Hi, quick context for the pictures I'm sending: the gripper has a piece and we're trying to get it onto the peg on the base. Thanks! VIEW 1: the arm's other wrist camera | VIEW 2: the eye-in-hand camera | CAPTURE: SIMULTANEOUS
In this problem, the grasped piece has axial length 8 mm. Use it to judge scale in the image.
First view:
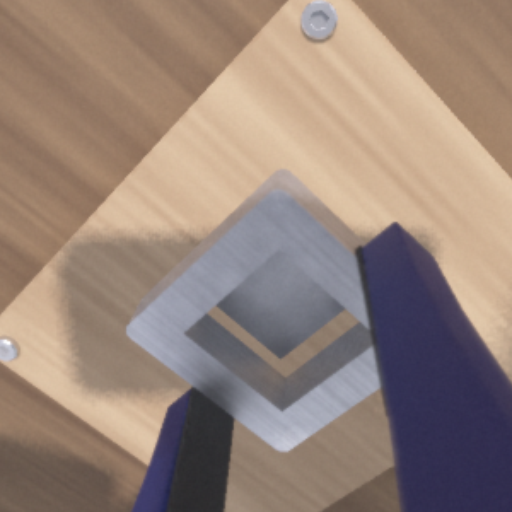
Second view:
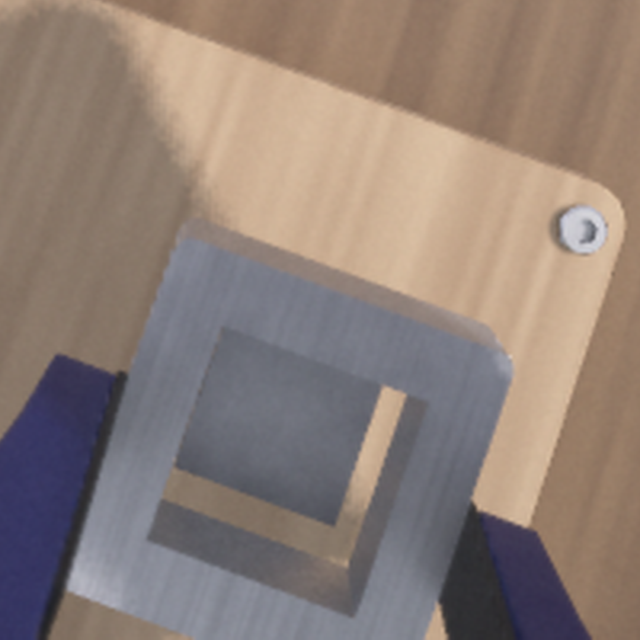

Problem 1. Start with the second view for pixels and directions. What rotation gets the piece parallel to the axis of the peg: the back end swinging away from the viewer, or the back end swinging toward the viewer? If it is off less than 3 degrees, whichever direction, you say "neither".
neither
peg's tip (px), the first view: (279, 298)
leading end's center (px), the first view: (284, 306)
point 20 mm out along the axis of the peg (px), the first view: (265, 387)
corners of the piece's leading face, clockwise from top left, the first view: (137, 301), (283, 163), (436, 310), (286, 419)
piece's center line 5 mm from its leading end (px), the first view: (282, 325)
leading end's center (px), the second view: (285, 431)
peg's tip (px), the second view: (283, 414)
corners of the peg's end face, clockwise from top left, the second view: (232, 302), (391, 361), (334, 527), (174, 467)
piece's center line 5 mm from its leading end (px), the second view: (287, 456)
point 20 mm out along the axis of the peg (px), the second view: (292, 525)
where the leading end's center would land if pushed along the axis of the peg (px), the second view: (284, 424)
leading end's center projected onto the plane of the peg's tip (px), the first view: (285, 300)
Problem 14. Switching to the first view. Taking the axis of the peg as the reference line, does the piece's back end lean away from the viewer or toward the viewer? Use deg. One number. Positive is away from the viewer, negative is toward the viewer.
0
